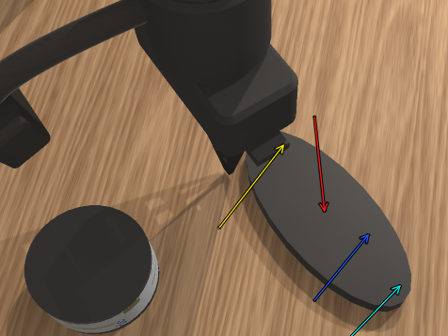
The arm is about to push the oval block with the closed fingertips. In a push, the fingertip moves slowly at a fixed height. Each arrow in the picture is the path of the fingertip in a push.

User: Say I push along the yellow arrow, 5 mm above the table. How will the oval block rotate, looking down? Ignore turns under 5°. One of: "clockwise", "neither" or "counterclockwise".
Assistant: clockwise
